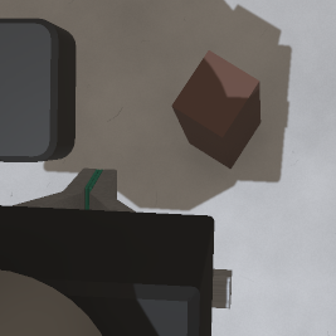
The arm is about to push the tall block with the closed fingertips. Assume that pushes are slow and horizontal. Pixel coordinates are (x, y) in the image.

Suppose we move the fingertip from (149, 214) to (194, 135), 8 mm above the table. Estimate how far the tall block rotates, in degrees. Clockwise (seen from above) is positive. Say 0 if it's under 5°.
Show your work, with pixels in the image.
In the image, it goes mostly up.
The center of mass is at (220, 115). Projected to the push's height, it's at (224, 130).
The push's line passes left of the center of mass.
Pushing up, left of the center of mass, turns it clockwise.
Answer: 25
